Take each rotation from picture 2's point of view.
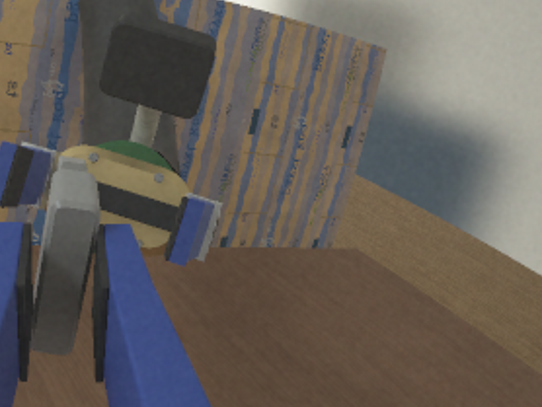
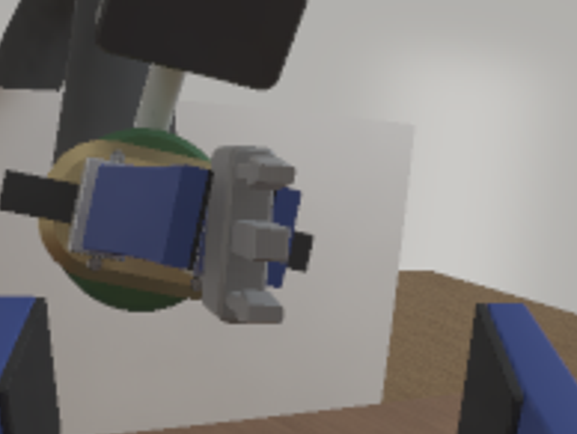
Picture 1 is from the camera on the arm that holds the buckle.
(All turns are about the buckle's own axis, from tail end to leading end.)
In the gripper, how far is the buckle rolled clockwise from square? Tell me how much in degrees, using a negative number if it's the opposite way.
-8
